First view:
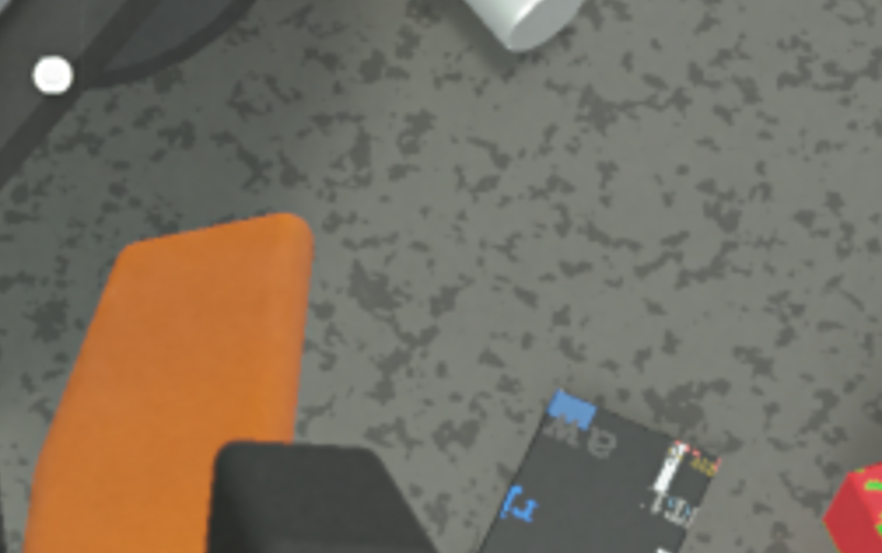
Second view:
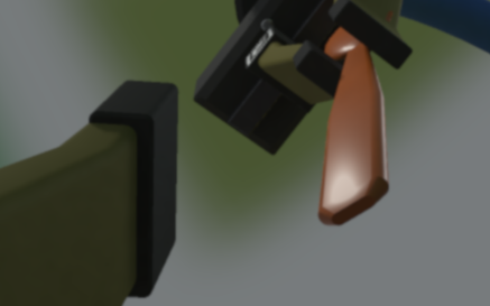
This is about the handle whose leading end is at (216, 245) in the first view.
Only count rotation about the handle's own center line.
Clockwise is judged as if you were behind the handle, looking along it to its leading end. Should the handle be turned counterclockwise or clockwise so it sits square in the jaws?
clockwise
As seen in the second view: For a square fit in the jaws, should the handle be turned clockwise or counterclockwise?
counterclockwise
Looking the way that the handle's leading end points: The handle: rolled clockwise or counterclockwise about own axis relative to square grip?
counterclockwise
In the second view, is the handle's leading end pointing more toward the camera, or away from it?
toward
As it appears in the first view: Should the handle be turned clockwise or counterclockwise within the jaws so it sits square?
clockwise
